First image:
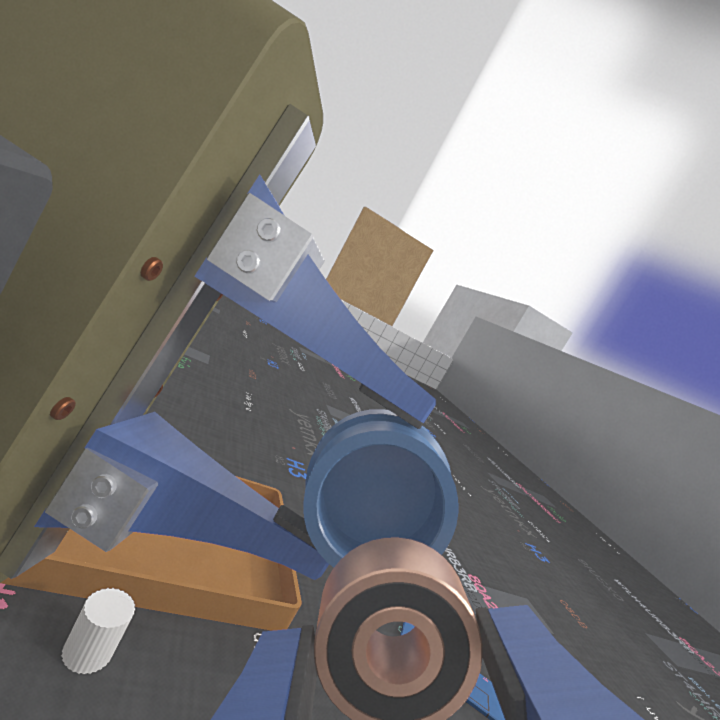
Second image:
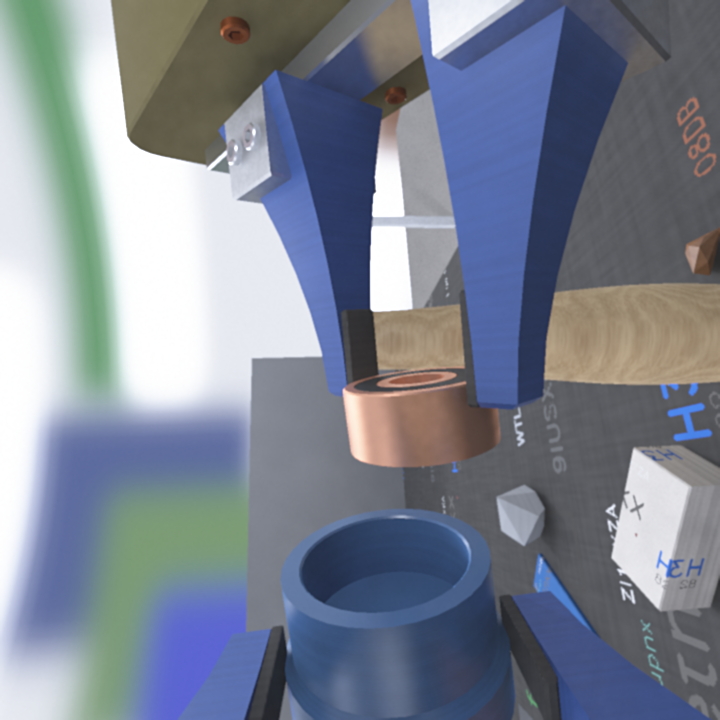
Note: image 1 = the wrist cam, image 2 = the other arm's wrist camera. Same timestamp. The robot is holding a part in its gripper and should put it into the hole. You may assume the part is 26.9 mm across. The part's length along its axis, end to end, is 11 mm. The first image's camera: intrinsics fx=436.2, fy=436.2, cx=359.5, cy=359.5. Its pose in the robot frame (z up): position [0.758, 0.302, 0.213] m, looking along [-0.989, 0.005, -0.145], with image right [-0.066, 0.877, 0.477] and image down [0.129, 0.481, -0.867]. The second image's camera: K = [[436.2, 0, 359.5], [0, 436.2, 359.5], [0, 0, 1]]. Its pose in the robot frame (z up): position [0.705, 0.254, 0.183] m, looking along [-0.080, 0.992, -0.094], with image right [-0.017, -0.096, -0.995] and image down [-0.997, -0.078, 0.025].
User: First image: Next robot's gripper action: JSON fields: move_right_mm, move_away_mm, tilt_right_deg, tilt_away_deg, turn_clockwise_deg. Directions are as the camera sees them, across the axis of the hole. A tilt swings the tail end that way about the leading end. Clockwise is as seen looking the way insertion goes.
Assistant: {"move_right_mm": -0.4, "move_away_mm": -13.3, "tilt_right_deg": 0, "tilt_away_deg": 0, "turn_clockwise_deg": 0}

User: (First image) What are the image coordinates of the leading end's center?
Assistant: [393, 609]

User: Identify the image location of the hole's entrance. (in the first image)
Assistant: [380, 507]

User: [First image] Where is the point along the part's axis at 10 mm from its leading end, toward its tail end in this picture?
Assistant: [397, 646]

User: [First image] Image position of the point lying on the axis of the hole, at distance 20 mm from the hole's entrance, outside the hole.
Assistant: [385, 549]

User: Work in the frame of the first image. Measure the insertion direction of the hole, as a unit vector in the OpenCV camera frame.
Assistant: [0.01, -0.03, 1.00]

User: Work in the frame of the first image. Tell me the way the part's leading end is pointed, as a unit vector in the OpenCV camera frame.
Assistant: [0.01, -0.03, 1.00]

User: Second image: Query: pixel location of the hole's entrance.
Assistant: [383, 555]

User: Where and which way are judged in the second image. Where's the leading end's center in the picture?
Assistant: [423, 440]

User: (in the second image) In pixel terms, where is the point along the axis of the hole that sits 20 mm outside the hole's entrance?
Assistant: [368, 437]

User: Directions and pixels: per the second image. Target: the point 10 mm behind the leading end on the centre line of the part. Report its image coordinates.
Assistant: [417, 386]

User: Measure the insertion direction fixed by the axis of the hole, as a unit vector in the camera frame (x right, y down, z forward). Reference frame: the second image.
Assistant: [0.13, 0.99, 0.09]

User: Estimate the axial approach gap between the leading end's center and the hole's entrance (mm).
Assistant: 16 mm

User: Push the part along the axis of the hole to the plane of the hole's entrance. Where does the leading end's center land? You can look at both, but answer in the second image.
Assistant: [433, 522]

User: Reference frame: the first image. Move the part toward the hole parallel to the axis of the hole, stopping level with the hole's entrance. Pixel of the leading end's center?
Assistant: [388, 566]
